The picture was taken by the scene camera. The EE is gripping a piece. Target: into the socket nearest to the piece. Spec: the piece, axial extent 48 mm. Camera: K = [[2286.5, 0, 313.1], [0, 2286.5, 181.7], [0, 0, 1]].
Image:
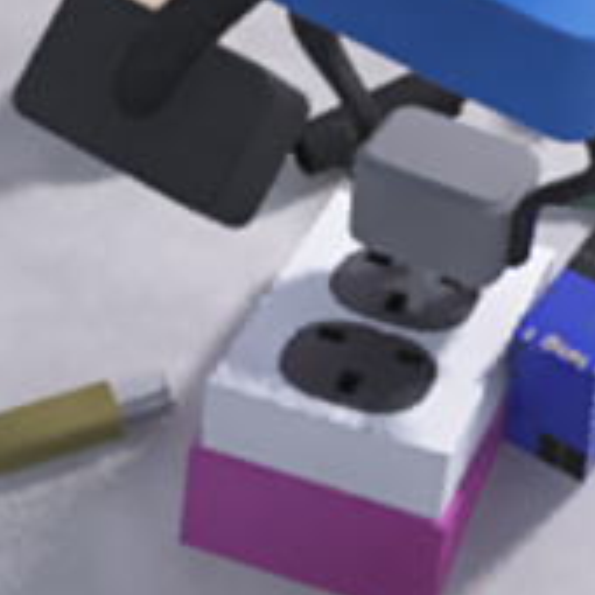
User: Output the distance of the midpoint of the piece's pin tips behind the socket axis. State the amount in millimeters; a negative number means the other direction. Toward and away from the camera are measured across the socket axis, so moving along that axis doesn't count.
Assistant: -2
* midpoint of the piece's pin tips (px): (429, 289)
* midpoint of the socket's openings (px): (404, 287)
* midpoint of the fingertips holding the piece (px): (436, 221)
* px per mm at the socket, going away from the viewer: 2.1
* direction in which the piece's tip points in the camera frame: [-0.08, 0.79, 0.61]
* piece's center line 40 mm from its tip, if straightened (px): (447, 168)
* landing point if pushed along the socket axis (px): (429, 295)
